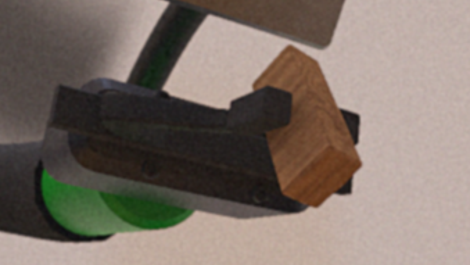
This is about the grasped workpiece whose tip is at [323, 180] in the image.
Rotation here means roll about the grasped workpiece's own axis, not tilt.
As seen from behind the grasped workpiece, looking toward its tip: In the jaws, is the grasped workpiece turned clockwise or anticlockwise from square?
Anticlockwise

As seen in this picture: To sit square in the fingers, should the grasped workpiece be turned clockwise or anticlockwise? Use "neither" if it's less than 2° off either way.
Anticlockwise

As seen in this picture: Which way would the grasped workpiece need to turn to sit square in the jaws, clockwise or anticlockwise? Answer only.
Anticlockwise

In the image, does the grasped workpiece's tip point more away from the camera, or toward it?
Toward

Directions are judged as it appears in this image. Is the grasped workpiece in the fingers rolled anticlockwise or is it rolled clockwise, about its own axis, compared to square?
Clockwise
